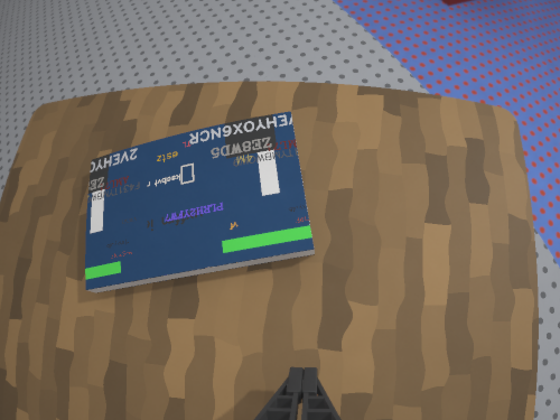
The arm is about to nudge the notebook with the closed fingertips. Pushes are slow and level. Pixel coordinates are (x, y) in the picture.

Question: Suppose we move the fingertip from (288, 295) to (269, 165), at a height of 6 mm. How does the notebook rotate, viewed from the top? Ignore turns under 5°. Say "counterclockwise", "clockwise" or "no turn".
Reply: counterclockwise
